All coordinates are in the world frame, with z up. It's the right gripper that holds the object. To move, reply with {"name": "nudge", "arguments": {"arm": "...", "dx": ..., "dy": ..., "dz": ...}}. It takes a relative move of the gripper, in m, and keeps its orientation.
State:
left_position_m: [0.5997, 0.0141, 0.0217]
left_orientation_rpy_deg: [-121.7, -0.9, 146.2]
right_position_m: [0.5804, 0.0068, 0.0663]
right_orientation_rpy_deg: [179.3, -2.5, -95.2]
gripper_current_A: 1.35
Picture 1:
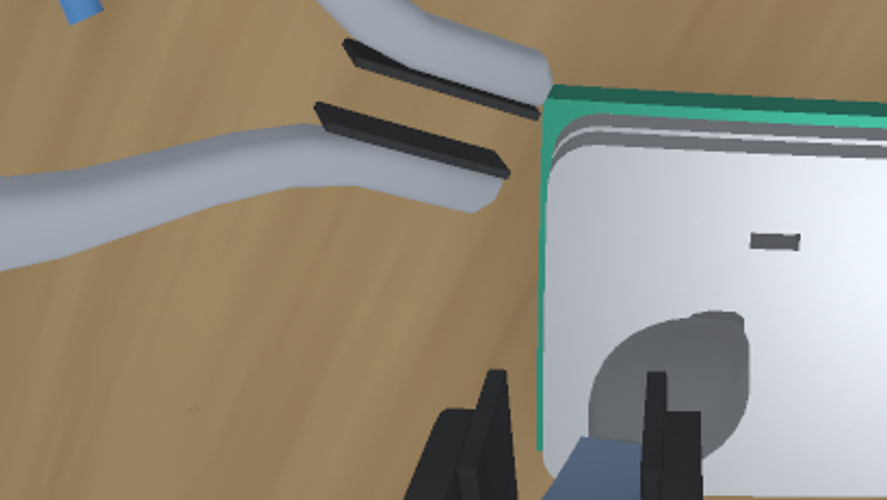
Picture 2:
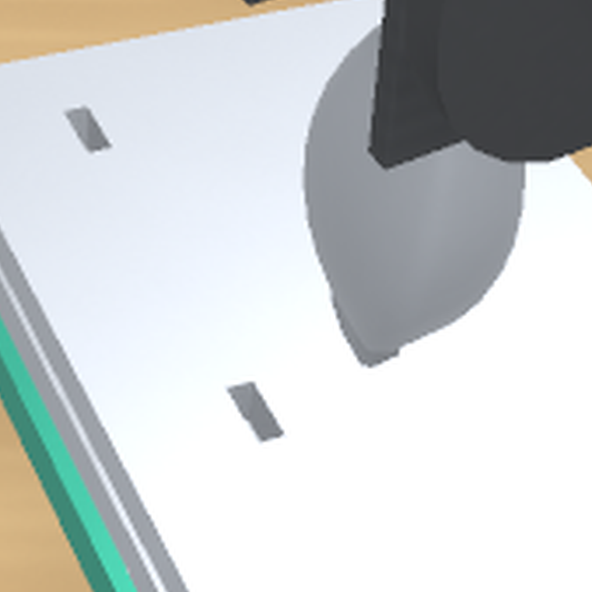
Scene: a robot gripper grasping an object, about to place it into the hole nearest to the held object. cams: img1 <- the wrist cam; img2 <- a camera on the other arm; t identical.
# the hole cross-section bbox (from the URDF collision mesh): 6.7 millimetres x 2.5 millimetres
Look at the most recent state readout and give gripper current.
1.35 A
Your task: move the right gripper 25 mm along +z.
{"name": "nudge", "arguments": {"arm": "right", "dx": 0.0000, "dy": 0.0000, "dz": 0.0250}}
